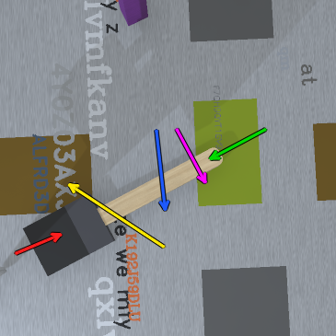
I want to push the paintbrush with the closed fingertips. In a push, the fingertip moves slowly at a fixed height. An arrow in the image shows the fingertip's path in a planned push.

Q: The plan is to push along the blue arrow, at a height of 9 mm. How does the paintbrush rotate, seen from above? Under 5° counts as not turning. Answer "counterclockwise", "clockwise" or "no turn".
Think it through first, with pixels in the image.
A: The push goes from [156, 130] to [165, 209].
In the image, it goes mostly down.
The center of mass is at [106, 214].
The push's line passes right of the center of mass.
Pushing down, right of the center of mass, turns it clockwise.
Answer: clockwise
